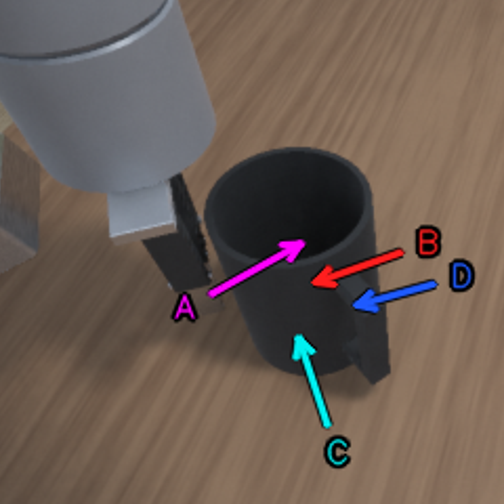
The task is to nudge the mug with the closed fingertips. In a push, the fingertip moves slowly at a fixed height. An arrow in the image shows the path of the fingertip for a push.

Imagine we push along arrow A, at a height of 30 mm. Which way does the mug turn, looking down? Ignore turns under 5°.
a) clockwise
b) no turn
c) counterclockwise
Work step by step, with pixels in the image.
The push goes from (211, 293) to (300, 243).
In the image, it goes mostly right.
The center of mass is at (312, 282). Projected to the push's height, it's at (315, 296).
The push's line passes above the center of mass.
Pushing right, above the center of mass, turns it clockwise.
Answer: a
